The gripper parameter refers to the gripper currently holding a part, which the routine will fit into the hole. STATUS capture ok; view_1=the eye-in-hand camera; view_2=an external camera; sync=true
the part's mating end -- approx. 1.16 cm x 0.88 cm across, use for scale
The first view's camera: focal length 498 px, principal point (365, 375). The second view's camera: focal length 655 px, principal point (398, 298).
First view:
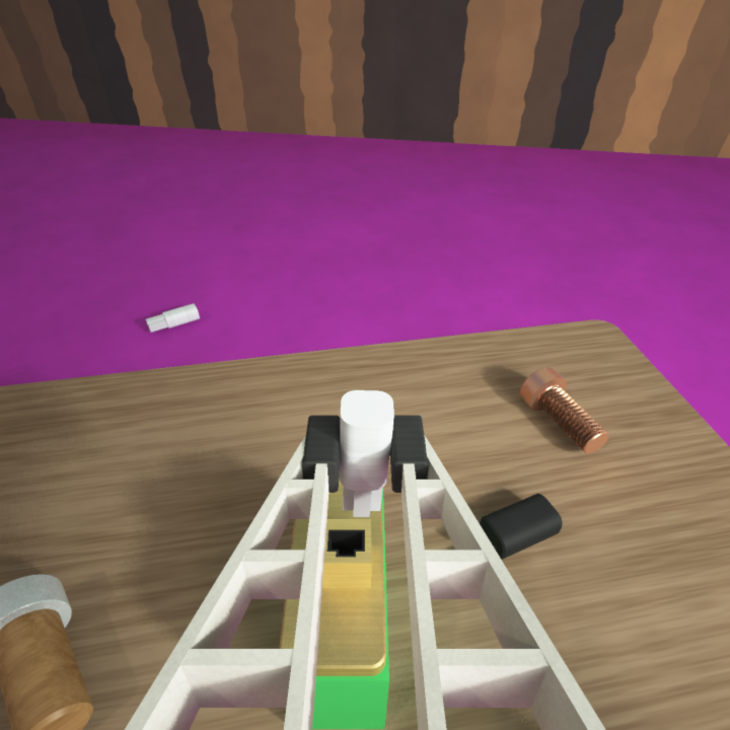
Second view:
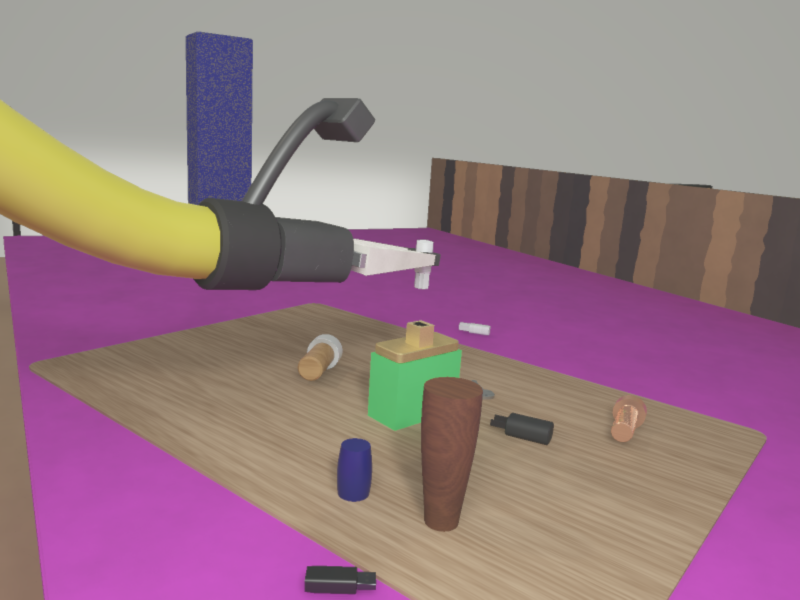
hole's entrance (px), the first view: (346, 540)
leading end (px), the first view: (361, 501)
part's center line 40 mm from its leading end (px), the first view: (366, 416)
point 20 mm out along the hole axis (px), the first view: (344, 510)
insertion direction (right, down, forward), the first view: [0.00, 0.74, 0.67]
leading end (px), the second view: (421, 287)
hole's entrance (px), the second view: (420, 324)
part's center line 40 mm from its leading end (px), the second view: (424, 245)
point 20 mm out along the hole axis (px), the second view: (422, 303)
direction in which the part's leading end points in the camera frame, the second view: [-0.08, 0.96, 0.28]
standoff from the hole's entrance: 38 mm
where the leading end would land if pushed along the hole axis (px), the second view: (418, 326)
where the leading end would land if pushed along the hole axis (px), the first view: (362, 561)
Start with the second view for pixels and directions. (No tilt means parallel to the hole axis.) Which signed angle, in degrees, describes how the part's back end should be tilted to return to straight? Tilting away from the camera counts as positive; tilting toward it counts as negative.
+2.4°
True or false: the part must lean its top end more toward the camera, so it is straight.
False
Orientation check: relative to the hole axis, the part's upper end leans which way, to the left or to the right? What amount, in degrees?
right, 0.8°
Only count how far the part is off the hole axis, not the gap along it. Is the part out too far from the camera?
No
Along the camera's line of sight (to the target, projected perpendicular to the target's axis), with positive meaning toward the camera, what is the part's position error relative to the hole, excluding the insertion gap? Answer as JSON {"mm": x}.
{"mm": 10}
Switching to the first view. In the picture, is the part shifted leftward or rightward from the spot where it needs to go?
It's shifted rightward.
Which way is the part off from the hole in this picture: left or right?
right
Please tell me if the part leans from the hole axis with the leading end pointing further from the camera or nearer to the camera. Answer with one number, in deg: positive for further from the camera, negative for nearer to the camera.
+1.2
